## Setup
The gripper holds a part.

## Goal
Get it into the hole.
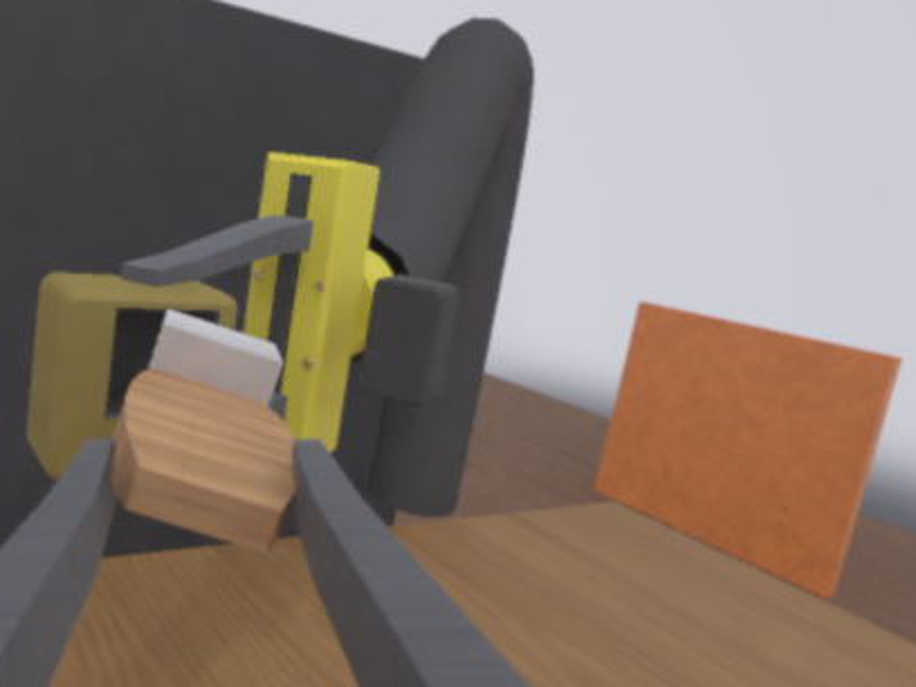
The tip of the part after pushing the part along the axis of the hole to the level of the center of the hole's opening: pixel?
(178, 359)
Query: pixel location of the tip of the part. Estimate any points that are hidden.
(203, 377)
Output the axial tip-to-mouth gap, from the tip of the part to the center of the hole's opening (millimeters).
16.5 mm
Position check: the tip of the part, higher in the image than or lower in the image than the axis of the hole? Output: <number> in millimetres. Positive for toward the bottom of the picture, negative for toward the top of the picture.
-0.6
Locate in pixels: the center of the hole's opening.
(163, 363)
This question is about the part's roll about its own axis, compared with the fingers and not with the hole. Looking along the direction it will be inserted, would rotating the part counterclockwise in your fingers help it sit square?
Yes
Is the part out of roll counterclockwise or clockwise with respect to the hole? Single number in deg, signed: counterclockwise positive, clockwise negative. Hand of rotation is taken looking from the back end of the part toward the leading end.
-12
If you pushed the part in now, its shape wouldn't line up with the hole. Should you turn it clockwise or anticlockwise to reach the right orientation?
Turn it anticlockwise.
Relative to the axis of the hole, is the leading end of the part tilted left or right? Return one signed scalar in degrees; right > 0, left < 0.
+25
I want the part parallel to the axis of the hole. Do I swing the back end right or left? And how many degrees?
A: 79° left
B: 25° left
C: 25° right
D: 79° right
C
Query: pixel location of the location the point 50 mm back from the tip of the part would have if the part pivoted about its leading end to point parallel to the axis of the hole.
(310, 453)
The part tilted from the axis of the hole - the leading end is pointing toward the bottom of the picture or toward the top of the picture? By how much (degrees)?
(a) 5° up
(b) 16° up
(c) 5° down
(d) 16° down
c
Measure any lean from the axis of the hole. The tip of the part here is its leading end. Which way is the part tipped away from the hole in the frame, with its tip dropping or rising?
dropping
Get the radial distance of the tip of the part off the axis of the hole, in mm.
4.4 mm
